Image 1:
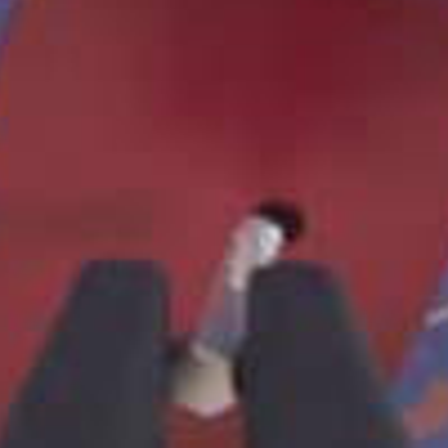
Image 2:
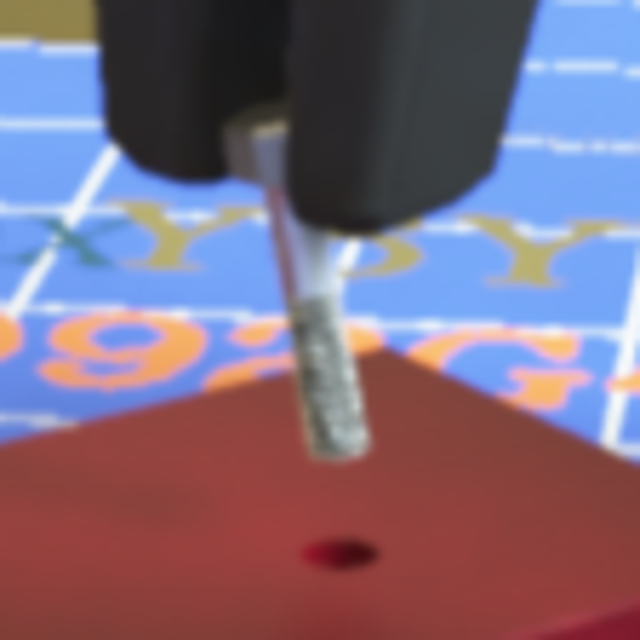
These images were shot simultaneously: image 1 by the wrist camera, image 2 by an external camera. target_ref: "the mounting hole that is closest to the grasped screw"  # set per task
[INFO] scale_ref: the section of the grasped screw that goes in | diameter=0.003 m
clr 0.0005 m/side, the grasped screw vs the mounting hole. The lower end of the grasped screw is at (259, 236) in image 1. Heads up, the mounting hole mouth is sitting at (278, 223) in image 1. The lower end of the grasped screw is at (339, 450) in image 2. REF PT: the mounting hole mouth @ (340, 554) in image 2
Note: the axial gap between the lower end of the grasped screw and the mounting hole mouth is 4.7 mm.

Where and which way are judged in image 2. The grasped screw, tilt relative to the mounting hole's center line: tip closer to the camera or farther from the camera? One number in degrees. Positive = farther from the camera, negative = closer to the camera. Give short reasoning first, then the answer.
If it were straight, the grasped screw would be seen about 69° from end-on
It's seen about 70° from end-on
Its tail end leans 70 - 69 = 1° farther from the camera, so its tip points closer to the camera
So: -1

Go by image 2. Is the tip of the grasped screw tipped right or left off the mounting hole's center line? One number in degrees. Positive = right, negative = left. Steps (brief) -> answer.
Tip at (339, 450)
10 mm back along its center line: (303, 257)
If it were straight, that would be at (339, 255)
The difference has a component of 35.9 px left
At about 20.69 px/mm, that's 35.9 / 20.69 = 1.7 mm
Its tail end leans asin(1.7 / 10) = 10° that way, so its tip points right
So: 10

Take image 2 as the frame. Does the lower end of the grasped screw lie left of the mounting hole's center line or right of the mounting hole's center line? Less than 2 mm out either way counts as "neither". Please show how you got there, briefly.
Tip at (339, 450), mounting hole at (340, 554)
Gap along the axis ≈ 4.7 mm
Pushed straight in, it lands at (338, 540)
Its miss has a component of 1.5 px left
Scale that way ≈ 20.36 px/mm
Offset = 1.5 / 20.36 = 0.1 mm
So: neither

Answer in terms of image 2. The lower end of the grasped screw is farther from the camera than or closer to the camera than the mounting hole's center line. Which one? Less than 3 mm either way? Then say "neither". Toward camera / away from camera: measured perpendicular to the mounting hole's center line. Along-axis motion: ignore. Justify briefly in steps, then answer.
Image 2: tip at (339, 450), mounting hole at (340, 554)
Image 1: tip at (259, 236), mounting hole at (278, 223)
Let g be the gap along the axis, d the offset away from image 2's camera, and s the offset to the right in image 2
s ≈ -0.1 mm
In image 2 it looks 5.0 mm out along the axis: 0.92 g + 0.38 d = 5.0
In image 1 it looks 1.0 mm out along the axis: 0.47 g - 0.68 d - 0.56 s = 1.0
Solving: g = 4.7 mm, d = 1.8 mm
So: neither
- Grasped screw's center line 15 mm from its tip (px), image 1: (207, 362)
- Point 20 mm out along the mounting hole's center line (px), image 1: (260, 373)
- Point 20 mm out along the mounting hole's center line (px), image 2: (340, 160)
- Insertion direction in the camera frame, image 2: [-0.01, 0.96, 0.30]
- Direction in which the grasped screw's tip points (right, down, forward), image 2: [0.17, 0.95, 0.27]
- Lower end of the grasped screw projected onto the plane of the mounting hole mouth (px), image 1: (263, 205)
